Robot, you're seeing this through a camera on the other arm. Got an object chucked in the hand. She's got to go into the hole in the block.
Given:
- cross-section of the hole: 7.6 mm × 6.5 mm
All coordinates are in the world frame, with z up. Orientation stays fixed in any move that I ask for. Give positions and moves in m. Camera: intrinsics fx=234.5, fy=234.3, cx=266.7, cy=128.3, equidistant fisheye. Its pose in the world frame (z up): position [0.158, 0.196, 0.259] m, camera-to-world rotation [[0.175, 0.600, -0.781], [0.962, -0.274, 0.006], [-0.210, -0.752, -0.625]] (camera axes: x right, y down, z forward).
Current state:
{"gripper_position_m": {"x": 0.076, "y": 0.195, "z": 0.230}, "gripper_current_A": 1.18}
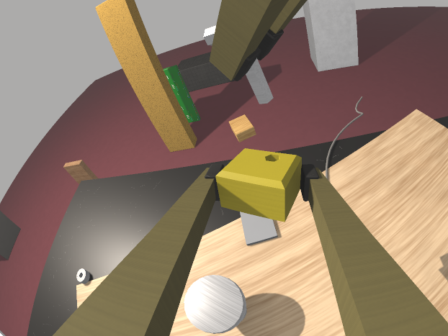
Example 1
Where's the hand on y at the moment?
0.195 m
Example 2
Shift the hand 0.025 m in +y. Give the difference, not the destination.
{"x": 0.000, "y": 0.025, "z": 0.000}
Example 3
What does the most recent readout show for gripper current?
1.18 A
